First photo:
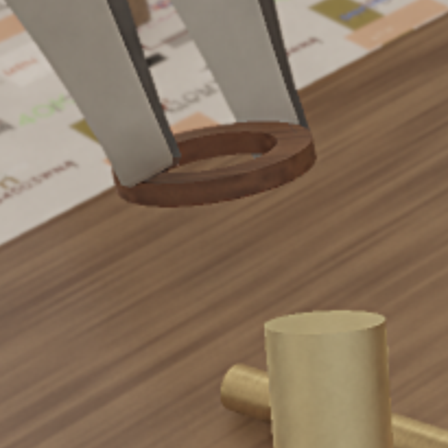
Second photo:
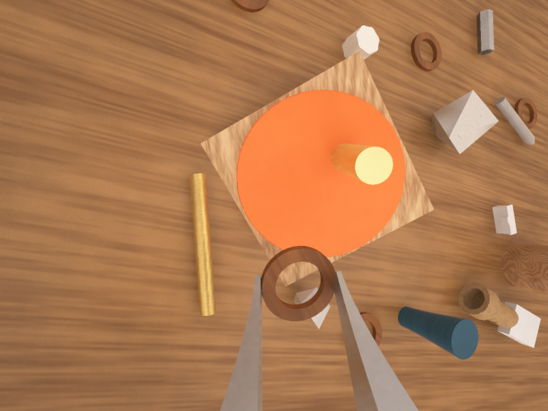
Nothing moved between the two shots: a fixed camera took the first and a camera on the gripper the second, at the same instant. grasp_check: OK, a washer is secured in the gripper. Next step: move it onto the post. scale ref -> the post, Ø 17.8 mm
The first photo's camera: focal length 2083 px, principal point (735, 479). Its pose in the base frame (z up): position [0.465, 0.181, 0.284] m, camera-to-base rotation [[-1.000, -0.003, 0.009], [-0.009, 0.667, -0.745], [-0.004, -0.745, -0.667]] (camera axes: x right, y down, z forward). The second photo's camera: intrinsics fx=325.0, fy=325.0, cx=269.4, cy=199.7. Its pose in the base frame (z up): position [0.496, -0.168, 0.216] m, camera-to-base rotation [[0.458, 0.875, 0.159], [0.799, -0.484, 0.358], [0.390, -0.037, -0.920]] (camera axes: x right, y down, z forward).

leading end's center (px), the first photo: (217, 174)
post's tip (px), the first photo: (325, 322)
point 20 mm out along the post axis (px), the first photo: (315, 187)
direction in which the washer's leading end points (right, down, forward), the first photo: [0.10, 0.89, 0.44]
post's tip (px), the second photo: (374, 165)
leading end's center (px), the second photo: (297, 281)
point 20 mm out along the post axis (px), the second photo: (389, 170)
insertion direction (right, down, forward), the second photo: [0.00, -0.20, 0.98]
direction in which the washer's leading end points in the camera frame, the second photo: [-0.20, -0.18, 0.96]
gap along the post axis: 15.3 mm
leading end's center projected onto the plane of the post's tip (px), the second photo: (294, 268)
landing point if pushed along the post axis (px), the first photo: (224, 261)
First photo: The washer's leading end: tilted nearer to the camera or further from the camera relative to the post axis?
further
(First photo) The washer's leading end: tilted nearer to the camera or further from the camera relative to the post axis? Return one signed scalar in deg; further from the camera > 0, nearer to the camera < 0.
9.2
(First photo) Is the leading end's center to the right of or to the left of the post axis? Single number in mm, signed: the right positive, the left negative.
-15.0
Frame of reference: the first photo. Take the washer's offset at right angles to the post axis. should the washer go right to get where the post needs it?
yes
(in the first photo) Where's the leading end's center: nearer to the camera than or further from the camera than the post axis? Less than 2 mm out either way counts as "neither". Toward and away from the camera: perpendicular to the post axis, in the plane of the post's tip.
further
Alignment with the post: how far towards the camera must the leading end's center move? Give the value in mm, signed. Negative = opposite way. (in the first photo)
61.2
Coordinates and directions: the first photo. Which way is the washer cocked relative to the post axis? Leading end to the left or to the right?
right
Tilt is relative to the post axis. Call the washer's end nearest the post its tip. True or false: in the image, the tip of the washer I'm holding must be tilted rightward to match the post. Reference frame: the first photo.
False
